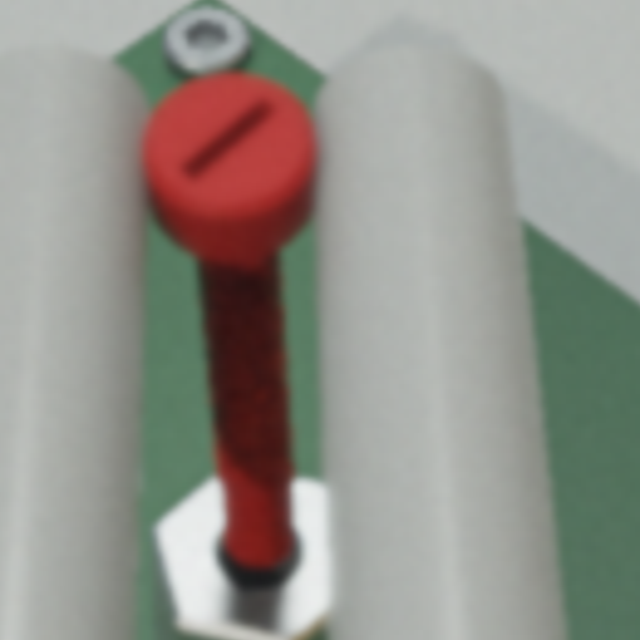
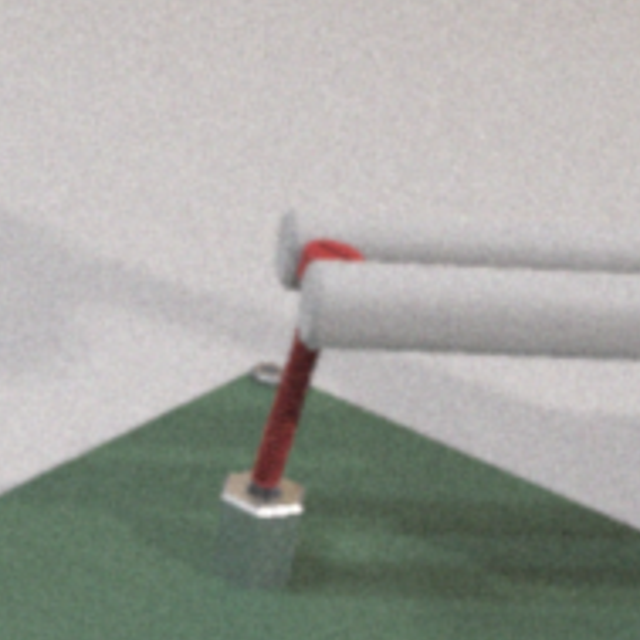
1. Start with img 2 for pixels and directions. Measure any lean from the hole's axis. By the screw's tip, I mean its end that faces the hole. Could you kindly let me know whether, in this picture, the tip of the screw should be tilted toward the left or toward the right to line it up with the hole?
The tip should be tilted toward the right.

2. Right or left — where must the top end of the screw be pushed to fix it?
It must be pushed to the left.
